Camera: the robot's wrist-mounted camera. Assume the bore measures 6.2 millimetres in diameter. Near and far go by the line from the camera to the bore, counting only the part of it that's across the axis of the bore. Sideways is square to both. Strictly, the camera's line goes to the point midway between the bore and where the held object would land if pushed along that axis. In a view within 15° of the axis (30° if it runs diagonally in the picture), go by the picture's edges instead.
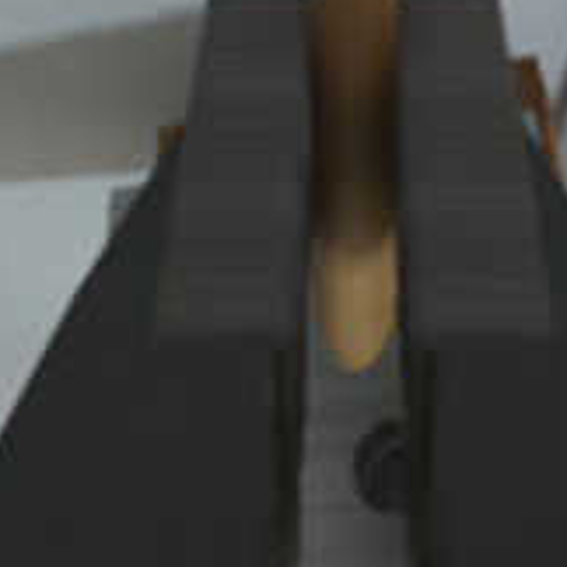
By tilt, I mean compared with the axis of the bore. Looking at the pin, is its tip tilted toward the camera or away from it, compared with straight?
toward
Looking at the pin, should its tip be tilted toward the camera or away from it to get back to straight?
away
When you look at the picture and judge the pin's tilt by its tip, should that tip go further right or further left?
The tip should go further right.
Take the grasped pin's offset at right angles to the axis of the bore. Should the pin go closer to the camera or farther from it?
Closer
